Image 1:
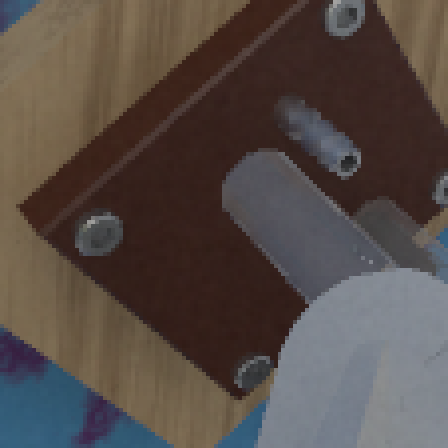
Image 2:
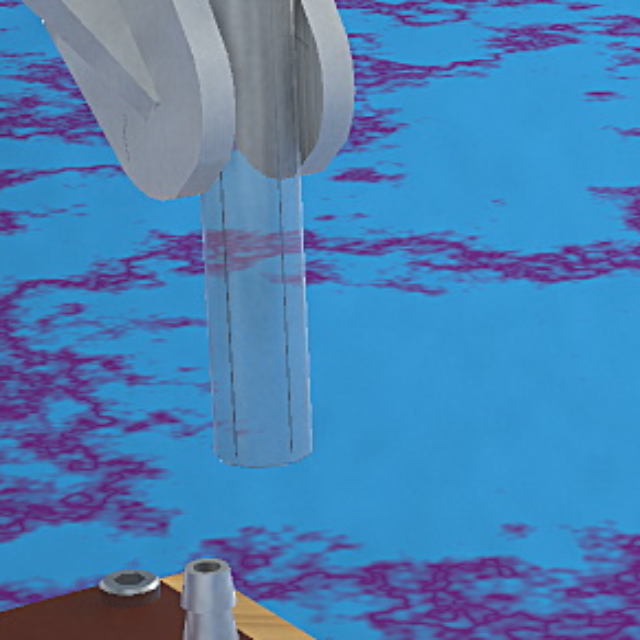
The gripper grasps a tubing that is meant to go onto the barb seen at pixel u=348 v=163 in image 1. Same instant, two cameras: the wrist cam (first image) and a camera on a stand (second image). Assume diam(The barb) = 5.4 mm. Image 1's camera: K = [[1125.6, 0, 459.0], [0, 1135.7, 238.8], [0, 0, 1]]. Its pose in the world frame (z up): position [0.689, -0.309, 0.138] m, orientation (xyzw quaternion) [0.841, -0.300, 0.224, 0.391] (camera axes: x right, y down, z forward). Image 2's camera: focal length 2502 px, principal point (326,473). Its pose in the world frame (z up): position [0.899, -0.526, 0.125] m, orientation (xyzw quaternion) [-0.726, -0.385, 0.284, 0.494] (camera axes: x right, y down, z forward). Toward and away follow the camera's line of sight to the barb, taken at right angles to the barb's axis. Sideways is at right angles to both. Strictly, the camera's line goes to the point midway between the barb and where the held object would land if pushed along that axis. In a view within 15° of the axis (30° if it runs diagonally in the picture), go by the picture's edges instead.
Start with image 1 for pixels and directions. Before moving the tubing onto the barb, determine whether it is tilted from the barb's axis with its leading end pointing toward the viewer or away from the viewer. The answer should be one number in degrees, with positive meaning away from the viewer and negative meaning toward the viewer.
0
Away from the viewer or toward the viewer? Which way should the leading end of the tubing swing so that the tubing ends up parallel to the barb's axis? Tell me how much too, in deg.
0 deg
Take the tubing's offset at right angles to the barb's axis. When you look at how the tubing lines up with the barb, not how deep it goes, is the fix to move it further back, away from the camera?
Yes
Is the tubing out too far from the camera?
No
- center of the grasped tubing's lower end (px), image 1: (256,183)
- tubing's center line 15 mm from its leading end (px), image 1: (321,251)
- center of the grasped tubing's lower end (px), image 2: (263,452)
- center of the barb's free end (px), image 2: (207,566)
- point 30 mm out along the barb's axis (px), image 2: (190,263)
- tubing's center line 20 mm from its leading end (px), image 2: (254,260)
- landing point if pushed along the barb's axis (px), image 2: (266,500)
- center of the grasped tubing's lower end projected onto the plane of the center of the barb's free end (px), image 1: (235,163)
